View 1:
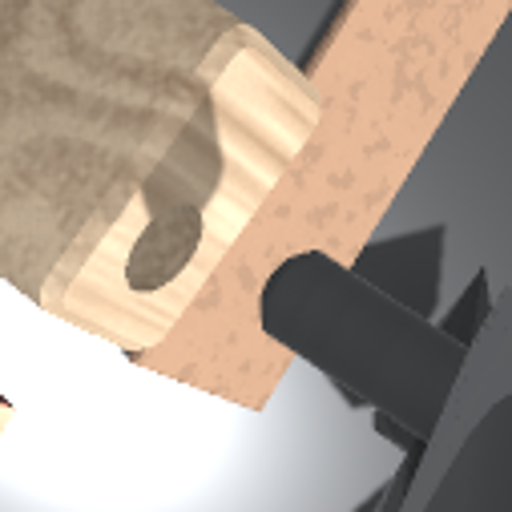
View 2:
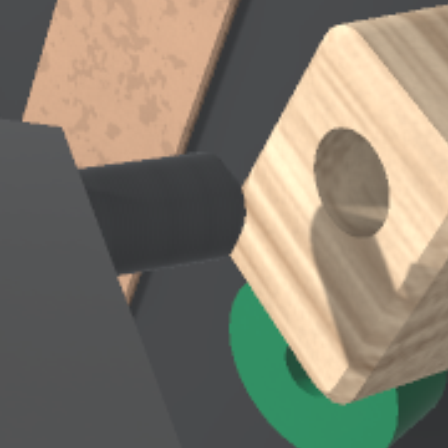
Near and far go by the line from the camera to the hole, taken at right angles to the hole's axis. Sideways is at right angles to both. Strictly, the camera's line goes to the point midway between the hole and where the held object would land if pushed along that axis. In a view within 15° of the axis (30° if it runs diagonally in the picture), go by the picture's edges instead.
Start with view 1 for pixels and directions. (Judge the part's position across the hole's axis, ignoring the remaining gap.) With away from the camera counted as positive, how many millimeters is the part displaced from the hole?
4 mm
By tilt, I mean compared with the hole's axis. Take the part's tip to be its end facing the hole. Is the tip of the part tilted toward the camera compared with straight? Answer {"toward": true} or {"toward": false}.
{"toward": true}
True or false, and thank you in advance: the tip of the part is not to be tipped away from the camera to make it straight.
False
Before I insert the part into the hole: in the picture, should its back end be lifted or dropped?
Dropped
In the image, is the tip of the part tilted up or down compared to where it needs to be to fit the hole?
down
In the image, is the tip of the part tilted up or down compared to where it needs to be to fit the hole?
down
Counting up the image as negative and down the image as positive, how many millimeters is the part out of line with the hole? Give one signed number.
-5 mm
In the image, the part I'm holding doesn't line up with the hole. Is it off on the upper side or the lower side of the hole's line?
upper
